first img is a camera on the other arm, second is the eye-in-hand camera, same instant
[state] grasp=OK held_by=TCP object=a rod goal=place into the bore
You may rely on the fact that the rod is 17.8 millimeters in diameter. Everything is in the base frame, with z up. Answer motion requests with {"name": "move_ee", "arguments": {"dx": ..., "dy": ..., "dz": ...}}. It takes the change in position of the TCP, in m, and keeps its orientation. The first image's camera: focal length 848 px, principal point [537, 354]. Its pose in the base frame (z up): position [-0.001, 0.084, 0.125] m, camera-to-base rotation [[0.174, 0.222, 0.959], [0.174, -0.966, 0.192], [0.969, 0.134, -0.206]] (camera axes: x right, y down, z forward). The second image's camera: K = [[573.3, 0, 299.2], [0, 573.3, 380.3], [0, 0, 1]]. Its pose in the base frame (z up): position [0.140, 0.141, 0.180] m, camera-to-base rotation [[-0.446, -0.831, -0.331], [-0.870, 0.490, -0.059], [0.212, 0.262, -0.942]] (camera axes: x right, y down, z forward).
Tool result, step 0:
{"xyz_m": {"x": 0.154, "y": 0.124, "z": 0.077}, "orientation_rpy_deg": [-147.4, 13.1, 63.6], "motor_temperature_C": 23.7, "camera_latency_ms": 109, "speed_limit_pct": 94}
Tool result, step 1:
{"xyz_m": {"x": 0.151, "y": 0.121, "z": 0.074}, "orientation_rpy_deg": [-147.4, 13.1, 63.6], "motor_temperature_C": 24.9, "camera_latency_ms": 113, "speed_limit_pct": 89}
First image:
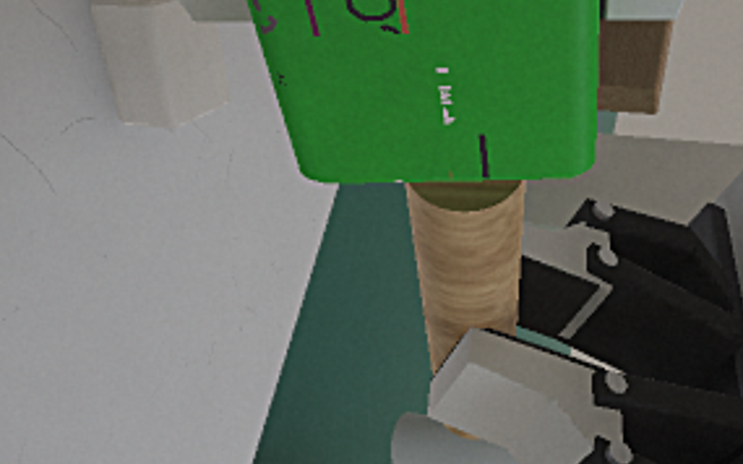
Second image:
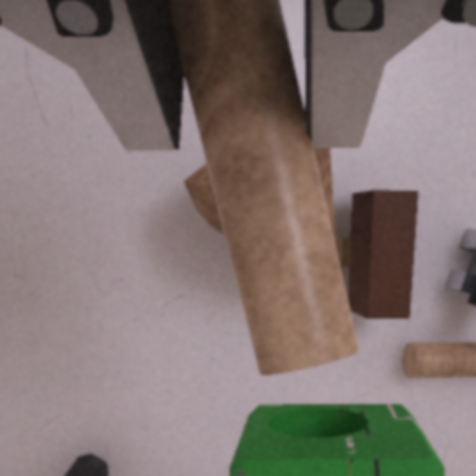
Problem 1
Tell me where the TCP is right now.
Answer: {"x": 0.151, "y": 0.121, "z": 0.074}
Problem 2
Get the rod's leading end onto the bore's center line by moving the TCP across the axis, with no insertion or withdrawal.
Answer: {"name": "move_ee", "arguments": {"dx": -0.001, "dy": -0.002, "dz": -0.003}}
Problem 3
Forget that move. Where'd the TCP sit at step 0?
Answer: {"x": 0.154, "y": 0.124, "z": 0.077}
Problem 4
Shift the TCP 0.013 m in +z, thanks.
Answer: {"name": "move_ee", "arguments": {"dx": 0.000, "dy": 0.000, "dz": 0.013}}
